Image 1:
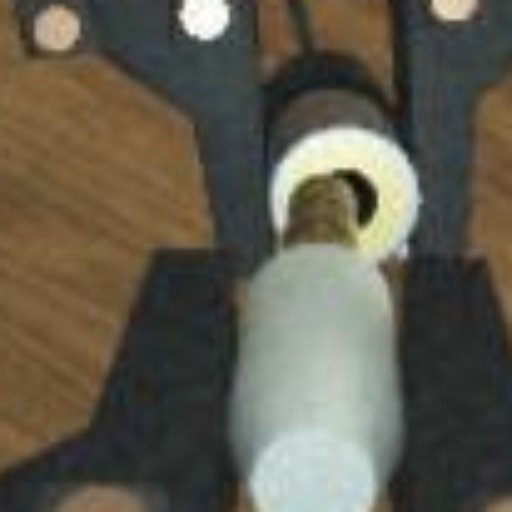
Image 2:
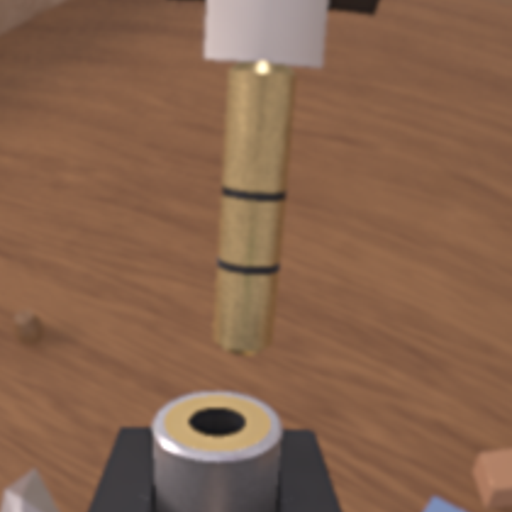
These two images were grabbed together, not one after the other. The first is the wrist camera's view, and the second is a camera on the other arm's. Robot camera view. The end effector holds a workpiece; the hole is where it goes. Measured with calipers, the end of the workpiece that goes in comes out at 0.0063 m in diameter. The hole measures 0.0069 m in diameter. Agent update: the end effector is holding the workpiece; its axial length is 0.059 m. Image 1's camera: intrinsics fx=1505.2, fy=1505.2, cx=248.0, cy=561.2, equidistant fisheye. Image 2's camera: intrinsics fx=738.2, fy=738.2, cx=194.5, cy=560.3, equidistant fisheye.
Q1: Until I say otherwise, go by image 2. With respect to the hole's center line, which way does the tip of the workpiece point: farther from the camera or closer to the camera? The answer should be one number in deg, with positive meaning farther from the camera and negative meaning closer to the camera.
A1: -4
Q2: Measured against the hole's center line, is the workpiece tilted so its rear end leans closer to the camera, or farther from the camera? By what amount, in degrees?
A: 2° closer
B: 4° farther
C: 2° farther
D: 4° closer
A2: B
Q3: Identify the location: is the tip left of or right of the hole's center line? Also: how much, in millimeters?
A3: 2.6 mm right
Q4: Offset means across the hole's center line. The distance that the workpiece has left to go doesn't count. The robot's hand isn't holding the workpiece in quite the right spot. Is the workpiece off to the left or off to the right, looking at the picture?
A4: It's off to the right.
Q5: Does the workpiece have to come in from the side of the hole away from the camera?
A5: No
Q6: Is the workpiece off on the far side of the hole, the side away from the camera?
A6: No
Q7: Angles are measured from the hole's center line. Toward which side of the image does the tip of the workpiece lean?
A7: Left
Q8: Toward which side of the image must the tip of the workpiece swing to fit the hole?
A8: Right
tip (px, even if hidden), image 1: (321, 203)
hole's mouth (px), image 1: (344, 201)
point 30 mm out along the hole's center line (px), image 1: (361, 273)
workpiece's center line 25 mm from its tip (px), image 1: (319, 290)
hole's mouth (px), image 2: (217, 421)
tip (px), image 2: (242, 347)
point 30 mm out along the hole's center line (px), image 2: (220, 166)
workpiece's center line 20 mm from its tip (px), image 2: (256, 161)
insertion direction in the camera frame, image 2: [0.00, 0.74, 0.68]
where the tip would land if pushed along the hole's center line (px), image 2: (239, 431)
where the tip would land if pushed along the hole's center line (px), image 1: (317, 182)
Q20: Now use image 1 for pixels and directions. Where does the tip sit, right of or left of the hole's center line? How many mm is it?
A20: 2.7 mm left
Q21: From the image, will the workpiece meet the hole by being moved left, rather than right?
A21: No
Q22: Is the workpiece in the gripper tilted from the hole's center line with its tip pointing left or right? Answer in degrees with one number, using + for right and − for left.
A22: 2
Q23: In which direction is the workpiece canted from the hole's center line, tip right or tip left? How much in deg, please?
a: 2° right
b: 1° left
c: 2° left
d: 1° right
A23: a
